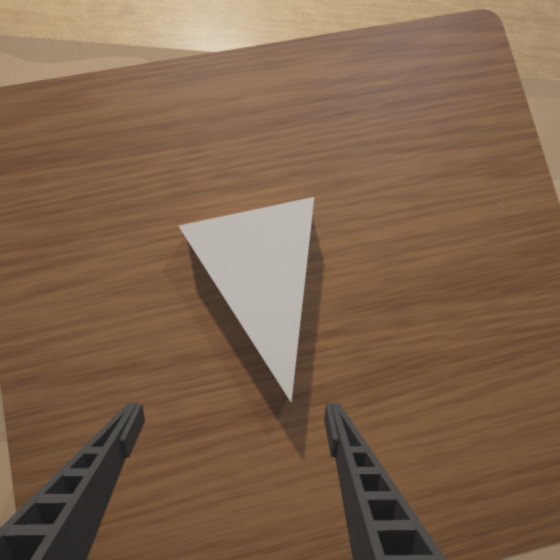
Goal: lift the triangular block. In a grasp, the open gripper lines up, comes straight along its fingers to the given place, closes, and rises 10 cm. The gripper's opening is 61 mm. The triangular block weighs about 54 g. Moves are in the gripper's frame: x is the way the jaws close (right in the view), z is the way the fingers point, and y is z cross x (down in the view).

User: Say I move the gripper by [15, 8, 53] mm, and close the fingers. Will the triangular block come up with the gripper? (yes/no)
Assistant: no

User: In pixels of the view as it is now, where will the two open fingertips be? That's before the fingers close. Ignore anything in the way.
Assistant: [214, 342] and [335, 343]

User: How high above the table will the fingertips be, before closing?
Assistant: 18 mm

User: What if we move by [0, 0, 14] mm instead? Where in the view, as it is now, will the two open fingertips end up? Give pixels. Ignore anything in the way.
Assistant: [157, 382] and [319, 383]

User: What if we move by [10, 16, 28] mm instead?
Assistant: [194, 389] and [333, 390]
